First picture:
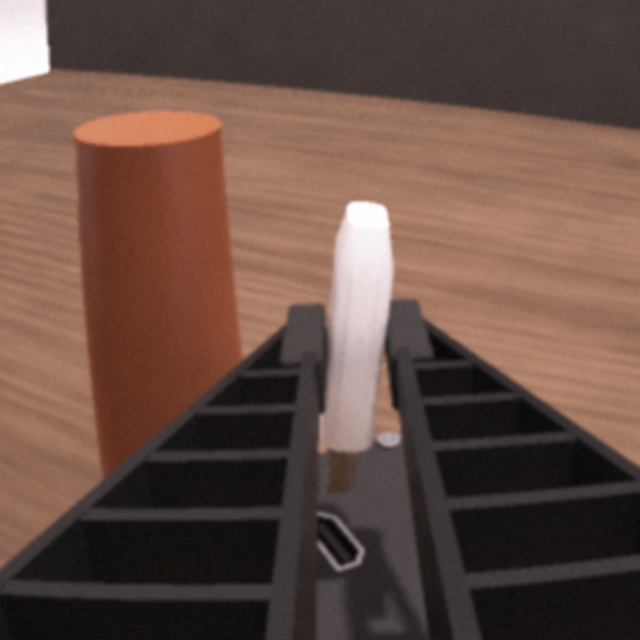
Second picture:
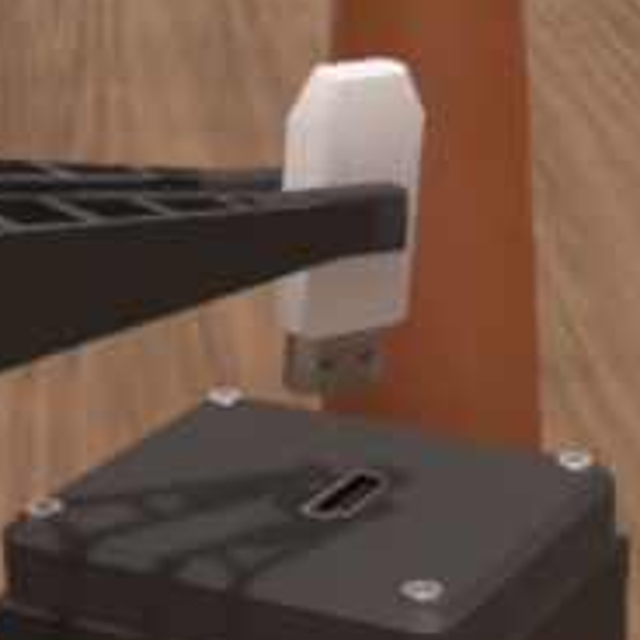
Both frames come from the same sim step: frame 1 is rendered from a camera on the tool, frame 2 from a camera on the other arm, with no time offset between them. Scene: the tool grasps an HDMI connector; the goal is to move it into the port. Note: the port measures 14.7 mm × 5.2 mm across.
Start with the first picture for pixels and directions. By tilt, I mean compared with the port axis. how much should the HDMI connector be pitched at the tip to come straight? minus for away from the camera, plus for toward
-3°
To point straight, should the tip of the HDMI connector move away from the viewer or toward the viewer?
away
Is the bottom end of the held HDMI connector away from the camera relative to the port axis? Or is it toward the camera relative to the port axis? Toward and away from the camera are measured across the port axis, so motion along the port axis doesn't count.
toward
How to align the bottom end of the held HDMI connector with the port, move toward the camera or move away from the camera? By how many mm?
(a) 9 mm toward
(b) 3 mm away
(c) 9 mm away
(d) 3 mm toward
b
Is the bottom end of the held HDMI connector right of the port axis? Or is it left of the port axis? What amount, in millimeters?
1 mm right
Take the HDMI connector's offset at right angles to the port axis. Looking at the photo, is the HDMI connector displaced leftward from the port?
No
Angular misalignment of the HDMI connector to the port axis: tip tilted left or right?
left
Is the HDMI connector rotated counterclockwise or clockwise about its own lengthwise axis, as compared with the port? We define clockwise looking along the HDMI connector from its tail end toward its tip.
clockwise
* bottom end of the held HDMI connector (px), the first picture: (340, 470)
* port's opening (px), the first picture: (333, 538)
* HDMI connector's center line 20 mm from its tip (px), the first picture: (351, 361)
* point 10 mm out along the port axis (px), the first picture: (332, 494)
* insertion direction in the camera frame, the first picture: [-0.03, 0.93, 0.36]
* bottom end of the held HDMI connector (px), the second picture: (334, 383)
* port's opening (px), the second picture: (349, 494)
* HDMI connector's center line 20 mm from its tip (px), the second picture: (346, 242)
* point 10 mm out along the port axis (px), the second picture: (348, 426)
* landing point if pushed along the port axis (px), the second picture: (337, 502)
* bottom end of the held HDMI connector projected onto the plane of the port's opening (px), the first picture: (341, 549)
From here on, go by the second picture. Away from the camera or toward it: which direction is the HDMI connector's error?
Toward the camera.
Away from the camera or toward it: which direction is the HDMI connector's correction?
Away from the camera.
